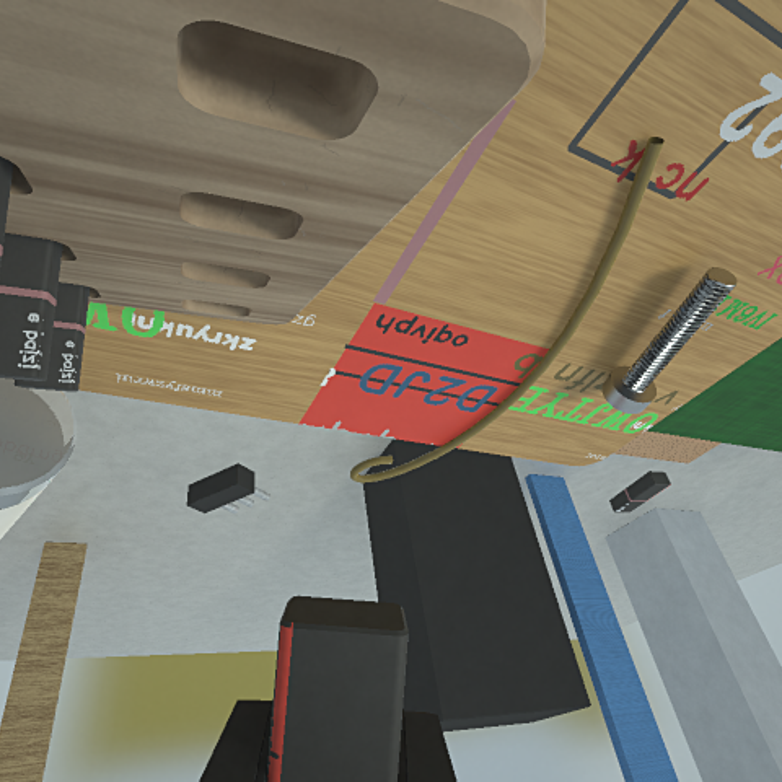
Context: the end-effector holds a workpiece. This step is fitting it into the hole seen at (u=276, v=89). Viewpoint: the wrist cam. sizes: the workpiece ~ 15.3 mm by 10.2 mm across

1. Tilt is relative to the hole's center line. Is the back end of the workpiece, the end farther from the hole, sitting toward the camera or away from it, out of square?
Away from it

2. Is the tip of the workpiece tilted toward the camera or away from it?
toward

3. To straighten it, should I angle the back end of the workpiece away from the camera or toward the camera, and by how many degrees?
Toward the camera, 3 degrees

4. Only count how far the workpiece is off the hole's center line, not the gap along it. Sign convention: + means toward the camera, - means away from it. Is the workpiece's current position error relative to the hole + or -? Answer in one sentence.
The error is -.

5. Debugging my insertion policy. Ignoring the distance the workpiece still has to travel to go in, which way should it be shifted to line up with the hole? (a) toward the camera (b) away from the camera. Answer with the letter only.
a

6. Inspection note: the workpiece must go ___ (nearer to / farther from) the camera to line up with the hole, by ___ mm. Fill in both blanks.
Nearer to, 10.0 mm

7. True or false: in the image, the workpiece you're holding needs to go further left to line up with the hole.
True

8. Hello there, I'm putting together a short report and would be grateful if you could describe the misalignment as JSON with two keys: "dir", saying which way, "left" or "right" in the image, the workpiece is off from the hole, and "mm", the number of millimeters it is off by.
{"dir": "right", "mm": 12.7}
